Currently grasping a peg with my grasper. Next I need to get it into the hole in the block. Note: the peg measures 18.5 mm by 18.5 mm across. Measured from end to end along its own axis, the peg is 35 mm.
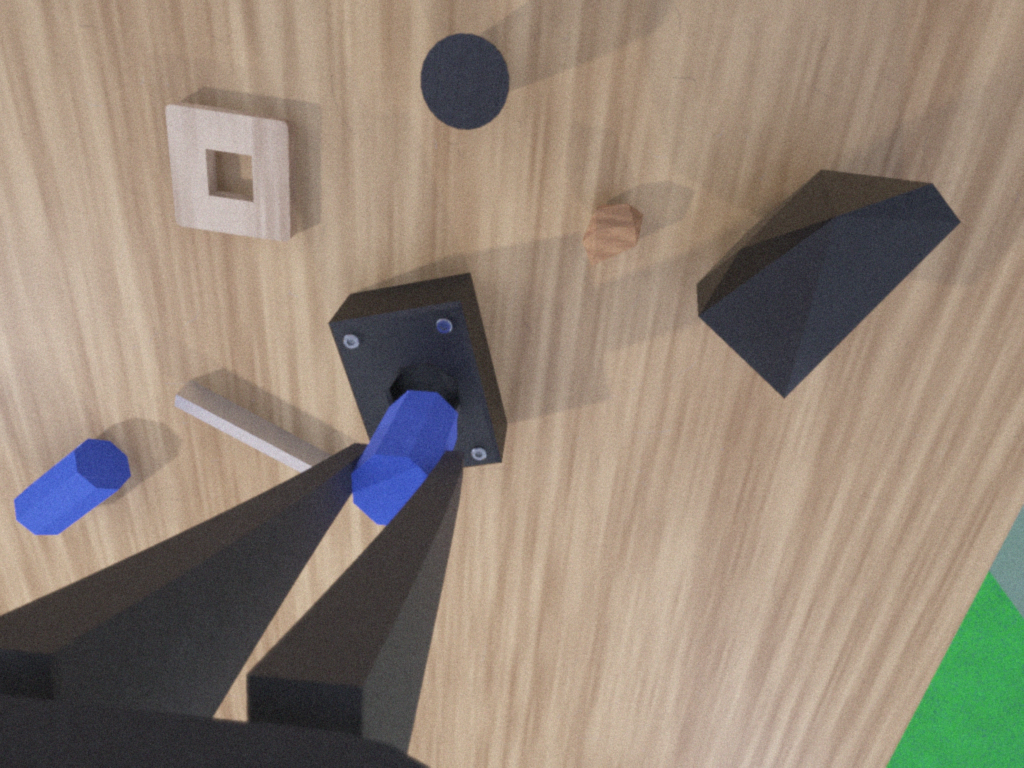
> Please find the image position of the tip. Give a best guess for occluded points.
[423, 422]

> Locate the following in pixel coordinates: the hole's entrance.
[424, 397]

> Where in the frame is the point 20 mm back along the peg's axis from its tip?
[406, 459]

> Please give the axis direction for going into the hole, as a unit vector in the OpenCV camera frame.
[0.08, -0.47, 0.88]

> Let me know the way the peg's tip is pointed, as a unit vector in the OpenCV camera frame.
[0.09, -0.40, 0.91]

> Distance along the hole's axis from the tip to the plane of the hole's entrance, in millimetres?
10 mm

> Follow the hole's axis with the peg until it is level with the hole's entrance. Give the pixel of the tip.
[429, 404]

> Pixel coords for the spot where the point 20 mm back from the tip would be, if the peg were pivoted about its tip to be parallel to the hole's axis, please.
[408, 465]

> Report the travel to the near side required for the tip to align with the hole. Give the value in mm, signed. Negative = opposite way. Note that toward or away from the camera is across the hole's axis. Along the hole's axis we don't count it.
1

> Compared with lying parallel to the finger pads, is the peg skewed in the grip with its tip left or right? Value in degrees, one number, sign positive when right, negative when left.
0

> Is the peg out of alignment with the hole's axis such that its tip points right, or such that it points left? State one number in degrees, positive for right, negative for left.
2

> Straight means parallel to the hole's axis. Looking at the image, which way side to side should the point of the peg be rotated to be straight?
Left

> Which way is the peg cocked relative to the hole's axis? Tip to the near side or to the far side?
Far side

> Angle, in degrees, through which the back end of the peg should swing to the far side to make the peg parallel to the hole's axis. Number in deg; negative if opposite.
4
